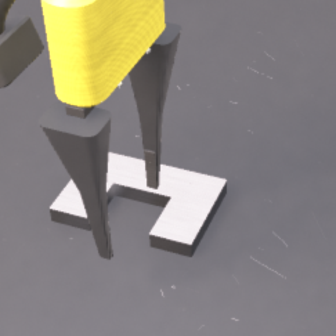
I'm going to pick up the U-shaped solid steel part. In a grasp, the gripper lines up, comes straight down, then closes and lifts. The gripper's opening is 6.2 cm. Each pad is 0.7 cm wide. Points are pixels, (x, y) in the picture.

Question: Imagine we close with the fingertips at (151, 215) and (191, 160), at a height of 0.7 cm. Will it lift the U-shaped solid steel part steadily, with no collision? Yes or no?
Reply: Yes
